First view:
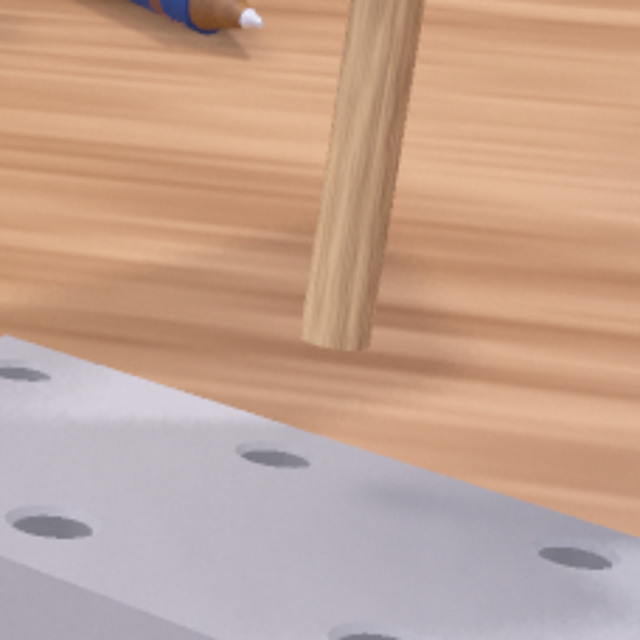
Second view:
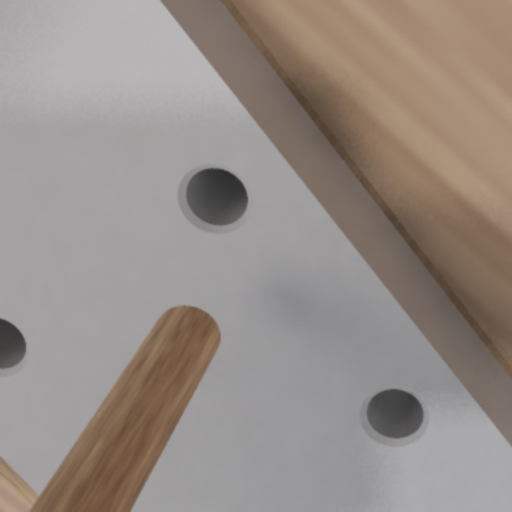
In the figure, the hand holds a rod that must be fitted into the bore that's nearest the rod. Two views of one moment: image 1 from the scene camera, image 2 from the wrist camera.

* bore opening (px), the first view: [277, 454]
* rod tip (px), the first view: [334, 340]
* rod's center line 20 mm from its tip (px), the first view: [366, 140]
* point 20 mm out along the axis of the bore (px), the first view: [302, 267]
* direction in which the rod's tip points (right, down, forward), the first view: [-0.16, 0.96, 0.25]
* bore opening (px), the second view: [215, 199]
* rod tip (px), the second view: [188, 334]
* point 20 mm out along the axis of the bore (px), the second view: [158, 272]
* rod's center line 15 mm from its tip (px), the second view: [142, 410]
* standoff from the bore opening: 15 mm
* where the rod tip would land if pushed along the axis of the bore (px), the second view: [226, 274]
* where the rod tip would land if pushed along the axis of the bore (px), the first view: [314, 485]
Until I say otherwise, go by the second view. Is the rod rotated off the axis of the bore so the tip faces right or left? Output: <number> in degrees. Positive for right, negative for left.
-1.1
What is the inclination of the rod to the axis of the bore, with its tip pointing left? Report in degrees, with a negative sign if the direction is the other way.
+1.1
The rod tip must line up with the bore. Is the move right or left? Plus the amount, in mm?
0 mm
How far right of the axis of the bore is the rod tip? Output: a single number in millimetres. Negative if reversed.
0
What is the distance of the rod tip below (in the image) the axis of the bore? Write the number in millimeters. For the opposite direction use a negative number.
+10
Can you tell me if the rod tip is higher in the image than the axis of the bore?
no
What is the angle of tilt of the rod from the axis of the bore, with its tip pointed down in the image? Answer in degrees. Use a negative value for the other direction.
+0.1
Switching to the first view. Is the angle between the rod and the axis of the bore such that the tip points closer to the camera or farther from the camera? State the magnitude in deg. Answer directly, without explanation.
0.5 degrees closer
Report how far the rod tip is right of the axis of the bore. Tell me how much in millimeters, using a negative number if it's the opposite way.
+4
